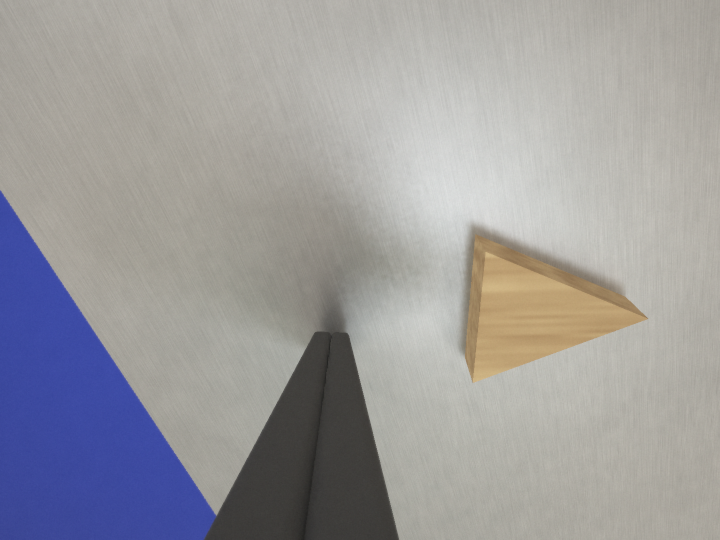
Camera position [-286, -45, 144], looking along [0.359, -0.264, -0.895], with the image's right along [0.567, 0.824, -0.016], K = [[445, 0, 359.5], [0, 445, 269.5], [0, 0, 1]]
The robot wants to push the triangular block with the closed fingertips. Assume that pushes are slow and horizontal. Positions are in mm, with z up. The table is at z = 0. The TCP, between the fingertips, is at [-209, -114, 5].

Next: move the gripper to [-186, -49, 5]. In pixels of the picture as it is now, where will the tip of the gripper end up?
[513, 308]

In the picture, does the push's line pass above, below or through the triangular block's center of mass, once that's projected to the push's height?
Through it

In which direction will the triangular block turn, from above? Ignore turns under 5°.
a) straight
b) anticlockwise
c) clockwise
a

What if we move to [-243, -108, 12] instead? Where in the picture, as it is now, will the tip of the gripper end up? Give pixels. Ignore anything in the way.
[284, 284]

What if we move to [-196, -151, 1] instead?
[279, 401]
